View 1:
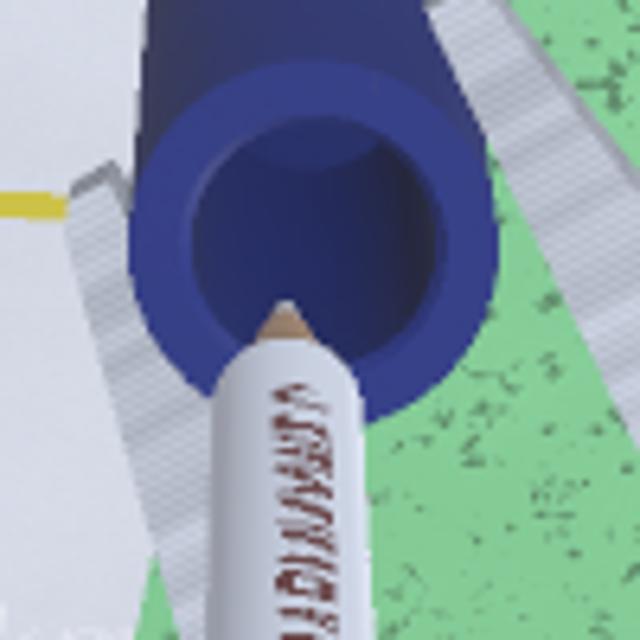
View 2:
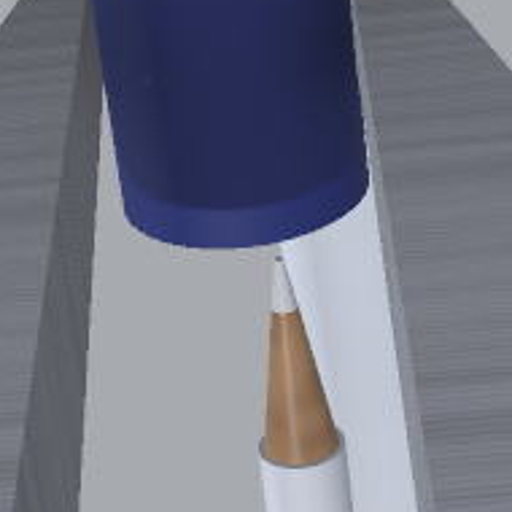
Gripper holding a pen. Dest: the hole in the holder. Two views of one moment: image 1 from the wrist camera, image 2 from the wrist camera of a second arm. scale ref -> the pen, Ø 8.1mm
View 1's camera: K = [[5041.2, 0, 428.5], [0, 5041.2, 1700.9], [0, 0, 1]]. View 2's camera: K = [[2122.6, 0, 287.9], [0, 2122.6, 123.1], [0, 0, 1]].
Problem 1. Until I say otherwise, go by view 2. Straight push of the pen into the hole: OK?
Yes. It's lined up and straight, so guide it straight in.
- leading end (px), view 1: (285, 306)
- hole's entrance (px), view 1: (313, 249)
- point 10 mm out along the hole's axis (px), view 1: (315, 300)
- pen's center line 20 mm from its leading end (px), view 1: (286, 415)
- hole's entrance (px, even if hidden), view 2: (246, 190)
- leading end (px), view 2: (278, 258)
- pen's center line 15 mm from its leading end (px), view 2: (296, 402)
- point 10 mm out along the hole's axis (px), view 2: (259, 290)
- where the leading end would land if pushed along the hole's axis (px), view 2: (270, 189)
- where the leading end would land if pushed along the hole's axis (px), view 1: (284, 271)
